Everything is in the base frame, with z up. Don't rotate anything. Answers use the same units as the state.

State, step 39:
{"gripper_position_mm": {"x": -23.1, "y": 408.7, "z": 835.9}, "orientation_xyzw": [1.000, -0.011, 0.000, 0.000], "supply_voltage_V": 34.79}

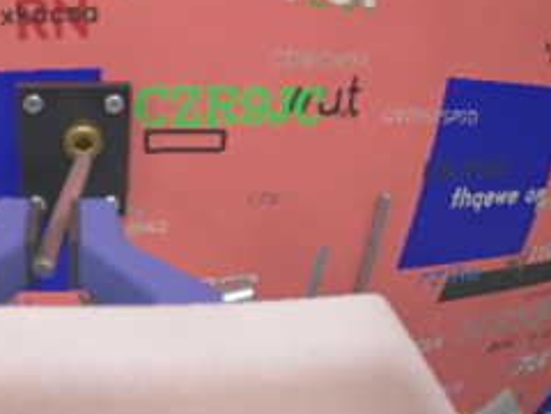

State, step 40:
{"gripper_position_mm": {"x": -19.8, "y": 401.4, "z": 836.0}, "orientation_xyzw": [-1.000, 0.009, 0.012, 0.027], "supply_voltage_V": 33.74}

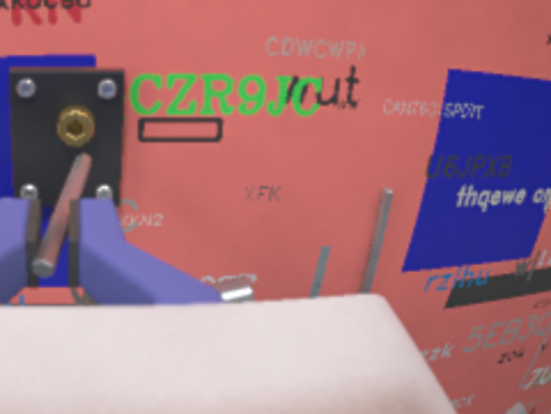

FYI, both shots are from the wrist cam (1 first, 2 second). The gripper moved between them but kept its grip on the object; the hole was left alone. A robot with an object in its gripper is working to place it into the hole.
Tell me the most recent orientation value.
[-1.000, 0.009, 0.012, 0.027]

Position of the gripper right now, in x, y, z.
{"x": -19.8, "y": 401.4, "z": 836.0}

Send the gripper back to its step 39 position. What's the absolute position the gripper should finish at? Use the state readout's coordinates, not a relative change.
{"x": -23.1, "y": 408.7, "z": 835.9}
